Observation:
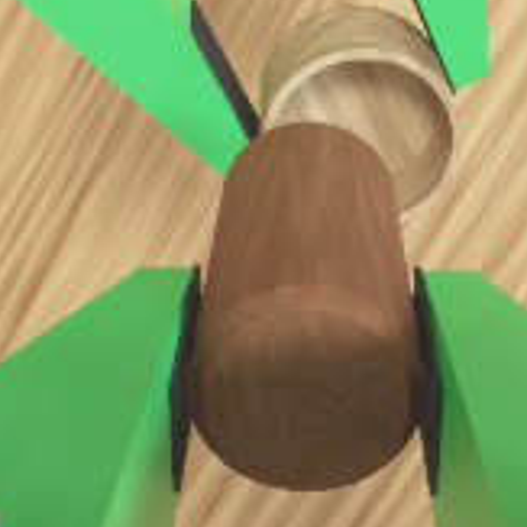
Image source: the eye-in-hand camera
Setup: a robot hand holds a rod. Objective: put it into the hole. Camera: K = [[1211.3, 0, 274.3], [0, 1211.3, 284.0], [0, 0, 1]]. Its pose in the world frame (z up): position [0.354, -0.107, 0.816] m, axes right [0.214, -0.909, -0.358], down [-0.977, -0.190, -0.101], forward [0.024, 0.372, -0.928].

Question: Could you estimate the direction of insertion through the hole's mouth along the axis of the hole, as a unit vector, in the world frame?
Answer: [0.53, 0.43, -0.73]

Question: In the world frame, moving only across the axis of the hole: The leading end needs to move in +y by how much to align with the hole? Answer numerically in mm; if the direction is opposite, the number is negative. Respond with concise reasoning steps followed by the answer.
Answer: Move right ≈ 10.0 mm, along [0.34, -0.90, -0.28]
Move away from the camera ≈ 1.5 mm, along [-0.78, -0.10, -0.62]
y: 10.0 × -0.9 + 1.5 × -0.1 = -9.2 mm
Answer: -9.2

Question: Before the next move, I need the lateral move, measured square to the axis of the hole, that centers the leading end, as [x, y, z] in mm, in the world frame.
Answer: [2.3, -9.1, -3.8]

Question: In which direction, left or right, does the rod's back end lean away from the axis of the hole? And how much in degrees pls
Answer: left, 2°

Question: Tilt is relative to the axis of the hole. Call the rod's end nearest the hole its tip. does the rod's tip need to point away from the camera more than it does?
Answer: no

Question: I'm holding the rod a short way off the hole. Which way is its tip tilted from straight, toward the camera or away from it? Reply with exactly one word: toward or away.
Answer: away

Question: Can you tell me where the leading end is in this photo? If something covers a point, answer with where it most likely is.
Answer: (308, 200)

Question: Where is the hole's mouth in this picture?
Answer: (361, 145)

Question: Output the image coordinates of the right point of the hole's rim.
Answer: (452, 132)

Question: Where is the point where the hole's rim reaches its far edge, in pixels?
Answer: (371, 224)

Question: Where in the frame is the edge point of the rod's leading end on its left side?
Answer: (235, 209)

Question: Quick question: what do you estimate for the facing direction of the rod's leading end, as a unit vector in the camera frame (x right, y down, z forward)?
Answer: [0.03, -0.43, 0.90]

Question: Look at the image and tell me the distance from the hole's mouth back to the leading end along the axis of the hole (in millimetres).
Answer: 20.3 mm

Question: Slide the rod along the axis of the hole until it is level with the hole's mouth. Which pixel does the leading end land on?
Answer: (303, 146)
